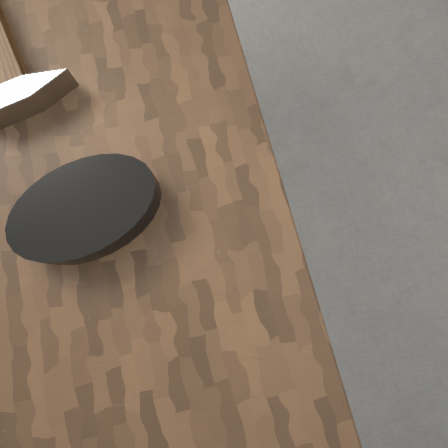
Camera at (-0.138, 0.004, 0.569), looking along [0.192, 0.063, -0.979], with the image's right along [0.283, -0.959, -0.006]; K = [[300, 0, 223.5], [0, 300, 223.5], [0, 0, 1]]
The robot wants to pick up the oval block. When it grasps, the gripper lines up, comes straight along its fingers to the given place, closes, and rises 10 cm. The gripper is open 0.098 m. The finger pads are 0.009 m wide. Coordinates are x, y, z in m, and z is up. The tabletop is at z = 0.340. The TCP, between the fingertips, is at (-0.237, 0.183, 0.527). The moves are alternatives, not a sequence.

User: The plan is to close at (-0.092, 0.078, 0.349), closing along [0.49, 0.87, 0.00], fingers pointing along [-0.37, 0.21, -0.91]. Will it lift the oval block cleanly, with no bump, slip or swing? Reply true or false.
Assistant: false

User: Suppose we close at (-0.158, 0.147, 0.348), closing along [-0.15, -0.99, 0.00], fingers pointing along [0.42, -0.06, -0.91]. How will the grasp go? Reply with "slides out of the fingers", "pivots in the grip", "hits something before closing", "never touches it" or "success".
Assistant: slides out of the fingers

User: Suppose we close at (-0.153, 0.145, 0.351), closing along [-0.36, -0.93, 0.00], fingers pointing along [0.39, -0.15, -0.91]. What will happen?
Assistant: It slips out as the fingers close.

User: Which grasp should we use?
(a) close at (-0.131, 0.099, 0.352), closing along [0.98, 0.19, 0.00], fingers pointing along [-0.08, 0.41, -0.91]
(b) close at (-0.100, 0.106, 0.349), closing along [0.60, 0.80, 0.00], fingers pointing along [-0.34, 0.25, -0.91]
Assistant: (b)

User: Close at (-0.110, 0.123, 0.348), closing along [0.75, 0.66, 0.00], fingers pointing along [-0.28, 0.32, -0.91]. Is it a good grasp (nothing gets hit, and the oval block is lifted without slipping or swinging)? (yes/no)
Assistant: yes

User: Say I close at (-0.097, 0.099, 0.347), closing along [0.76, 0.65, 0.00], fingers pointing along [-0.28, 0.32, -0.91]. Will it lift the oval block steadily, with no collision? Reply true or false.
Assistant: true

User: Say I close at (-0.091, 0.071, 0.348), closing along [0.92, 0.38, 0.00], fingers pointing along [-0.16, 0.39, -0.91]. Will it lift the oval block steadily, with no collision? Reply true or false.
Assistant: false

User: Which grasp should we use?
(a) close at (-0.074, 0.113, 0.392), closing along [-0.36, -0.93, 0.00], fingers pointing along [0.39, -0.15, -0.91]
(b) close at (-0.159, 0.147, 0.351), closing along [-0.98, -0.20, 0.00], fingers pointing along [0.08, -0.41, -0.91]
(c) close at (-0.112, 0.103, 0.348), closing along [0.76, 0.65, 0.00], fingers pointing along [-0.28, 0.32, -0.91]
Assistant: (c)

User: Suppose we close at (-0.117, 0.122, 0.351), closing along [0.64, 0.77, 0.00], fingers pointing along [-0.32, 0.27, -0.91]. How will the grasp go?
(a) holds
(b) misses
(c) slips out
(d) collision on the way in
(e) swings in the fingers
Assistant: a

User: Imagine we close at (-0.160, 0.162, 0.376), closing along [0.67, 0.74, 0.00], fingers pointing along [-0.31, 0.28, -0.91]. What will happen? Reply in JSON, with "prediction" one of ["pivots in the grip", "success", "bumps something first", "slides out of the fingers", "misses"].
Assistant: {"prediction": "misses"}

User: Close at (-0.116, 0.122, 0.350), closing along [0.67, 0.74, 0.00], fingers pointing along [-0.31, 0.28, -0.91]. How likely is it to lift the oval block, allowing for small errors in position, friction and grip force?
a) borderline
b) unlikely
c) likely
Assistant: c
